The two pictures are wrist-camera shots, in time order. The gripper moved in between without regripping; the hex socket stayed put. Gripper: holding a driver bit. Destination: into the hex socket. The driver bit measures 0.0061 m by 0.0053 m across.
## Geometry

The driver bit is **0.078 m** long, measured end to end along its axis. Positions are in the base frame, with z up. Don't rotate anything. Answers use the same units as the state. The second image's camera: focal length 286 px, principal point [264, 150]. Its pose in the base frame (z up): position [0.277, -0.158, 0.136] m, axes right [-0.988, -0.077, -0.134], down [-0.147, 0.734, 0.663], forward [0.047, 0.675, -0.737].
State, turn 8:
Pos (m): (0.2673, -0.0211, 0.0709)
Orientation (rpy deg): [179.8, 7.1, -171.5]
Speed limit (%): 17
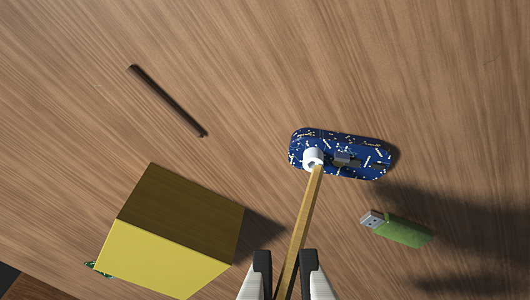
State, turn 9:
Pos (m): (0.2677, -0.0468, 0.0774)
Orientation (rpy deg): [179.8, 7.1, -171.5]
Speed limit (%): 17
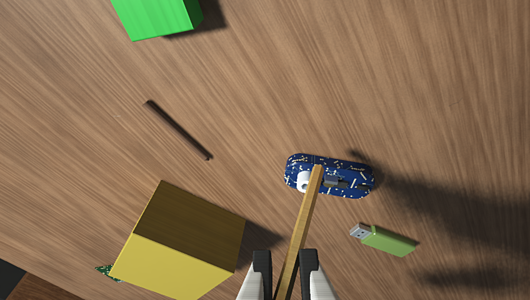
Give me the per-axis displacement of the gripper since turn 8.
(0.0004, -0.0257, 0.0065)
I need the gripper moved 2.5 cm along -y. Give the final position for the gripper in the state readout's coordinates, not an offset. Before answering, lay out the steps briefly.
Now at (0.2677, -0.0468, 0.0774)
Move by (0.0000, -0.0250, 0.0000)
x: 0.2677 + 0.0000 = 0.2677
y: -0.0468 - 0.0250 = -0.0718
z: 0.0774 + 0.0000 = 0.0774
So: (0.2677, -0.0718, 0.0774)
